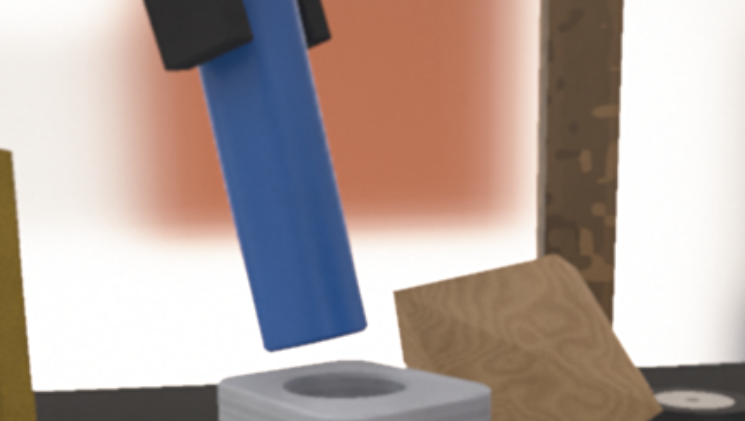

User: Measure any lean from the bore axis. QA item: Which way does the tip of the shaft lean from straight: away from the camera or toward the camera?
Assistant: The tip leans 7.3° toward the camera.

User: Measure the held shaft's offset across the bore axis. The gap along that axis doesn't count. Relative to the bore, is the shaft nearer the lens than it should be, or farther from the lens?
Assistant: Farther

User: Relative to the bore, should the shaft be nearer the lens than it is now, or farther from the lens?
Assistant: Nearer

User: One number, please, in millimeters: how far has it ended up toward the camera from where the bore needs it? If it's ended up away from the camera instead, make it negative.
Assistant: -3 mm

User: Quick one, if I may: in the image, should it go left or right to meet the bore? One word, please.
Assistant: right

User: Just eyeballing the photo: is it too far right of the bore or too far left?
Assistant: It's too far left.

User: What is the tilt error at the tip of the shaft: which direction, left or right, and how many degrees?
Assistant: Right, 11.3°

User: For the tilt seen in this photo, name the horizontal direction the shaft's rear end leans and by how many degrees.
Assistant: Left, 11.3°

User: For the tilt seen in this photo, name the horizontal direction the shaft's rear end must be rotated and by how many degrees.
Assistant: Right, 11.3°
